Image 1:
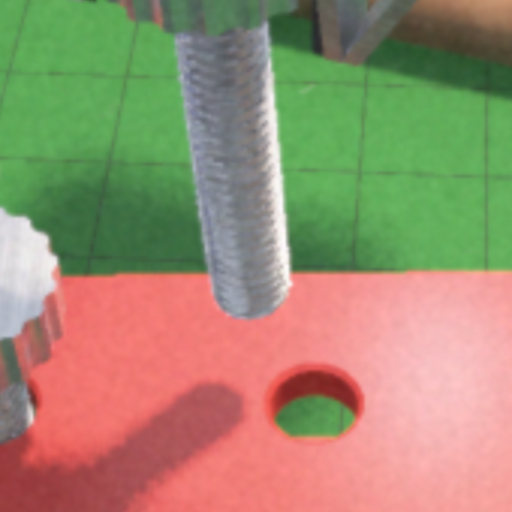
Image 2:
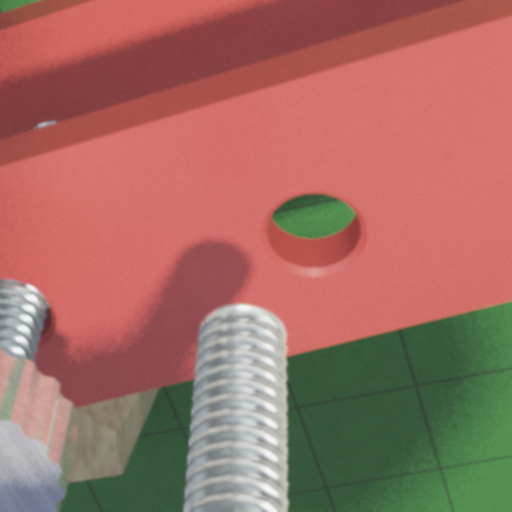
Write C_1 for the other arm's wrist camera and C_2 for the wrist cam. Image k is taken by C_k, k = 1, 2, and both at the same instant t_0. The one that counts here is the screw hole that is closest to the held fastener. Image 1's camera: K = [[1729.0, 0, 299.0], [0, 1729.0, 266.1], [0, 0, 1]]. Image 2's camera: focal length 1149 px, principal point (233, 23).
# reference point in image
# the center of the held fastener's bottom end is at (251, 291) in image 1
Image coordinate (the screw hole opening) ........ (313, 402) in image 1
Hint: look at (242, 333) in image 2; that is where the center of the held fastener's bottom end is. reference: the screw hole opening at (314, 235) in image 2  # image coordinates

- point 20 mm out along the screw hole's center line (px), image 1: (310, 280)
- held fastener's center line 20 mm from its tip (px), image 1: (235, 160)
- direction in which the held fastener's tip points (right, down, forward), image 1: [0.05, 0.61, 0.79]
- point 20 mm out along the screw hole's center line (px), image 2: (320, 387)
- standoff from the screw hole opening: 14.6 mm
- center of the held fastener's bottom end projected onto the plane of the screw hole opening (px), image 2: (246, 227)
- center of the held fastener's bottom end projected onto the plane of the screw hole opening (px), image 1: (257, 379)

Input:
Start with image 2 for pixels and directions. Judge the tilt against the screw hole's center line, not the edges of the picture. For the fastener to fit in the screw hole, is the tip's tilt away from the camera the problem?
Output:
No

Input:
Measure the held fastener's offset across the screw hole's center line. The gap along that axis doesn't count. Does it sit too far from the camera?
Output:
No.

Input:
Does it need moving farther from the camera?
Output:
Yes.

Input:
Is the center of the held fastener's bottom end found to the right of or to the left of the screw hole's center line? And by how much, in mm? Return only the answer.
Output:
6.7 mm left

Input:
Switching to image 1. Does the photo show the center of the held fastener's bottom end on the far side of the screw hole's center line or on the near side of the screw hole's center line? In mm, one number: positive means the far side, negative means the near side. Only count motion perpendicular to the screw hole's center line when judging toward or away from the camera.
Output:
3.4
